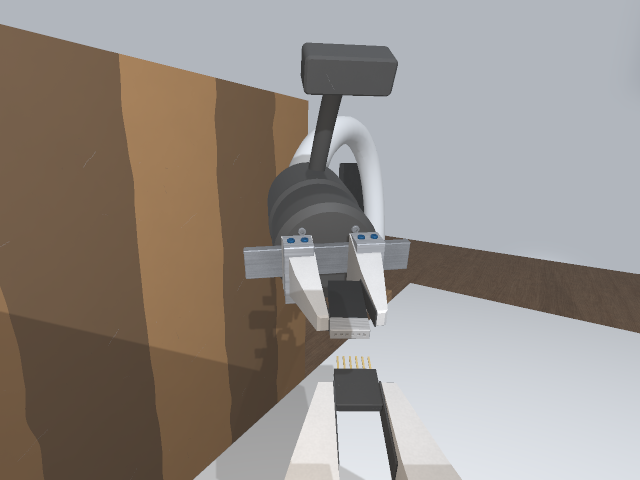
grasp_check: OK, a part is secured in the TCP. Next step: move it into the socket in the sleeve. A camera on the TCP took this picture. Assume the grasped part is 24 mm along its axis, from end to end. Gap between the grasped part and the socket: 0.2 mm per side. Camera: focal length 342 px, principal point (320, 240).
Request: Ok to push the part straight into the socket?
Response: Yes. It's lined up and straight, so guide it straight in.
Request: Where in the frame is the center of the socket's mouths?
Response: (350, 334)
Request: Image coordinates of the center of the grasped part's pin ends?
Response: (352, 356)
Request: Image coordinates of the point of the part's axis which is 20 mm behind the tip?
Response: (357, 397)
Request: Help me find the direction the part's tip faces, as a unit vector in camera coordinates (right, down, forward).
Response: [0.00, -0.42, 0.91]
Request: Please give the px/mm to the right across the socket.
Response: 2.2
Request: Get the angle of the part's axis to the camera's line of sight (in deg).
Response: 44 degrees
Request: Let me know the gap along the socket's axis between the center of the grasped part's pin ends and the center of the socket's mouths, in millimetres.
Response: 13 mm
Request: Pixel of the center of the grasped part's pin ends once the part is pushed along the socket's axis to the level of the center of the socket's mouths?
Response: (350, 334)
